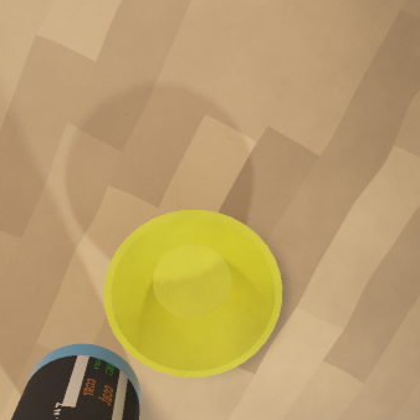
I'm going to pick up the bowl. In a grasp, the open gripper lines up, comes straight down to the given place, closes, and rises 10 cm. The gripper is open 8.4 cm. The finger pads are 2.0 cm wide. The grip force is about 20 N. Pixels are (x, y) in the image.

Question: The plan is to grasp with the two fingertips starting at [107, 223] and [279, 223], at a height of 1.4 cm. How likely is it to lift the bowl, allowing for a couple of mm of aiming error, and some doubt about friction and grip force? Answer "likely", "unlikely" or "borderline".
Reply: borderline
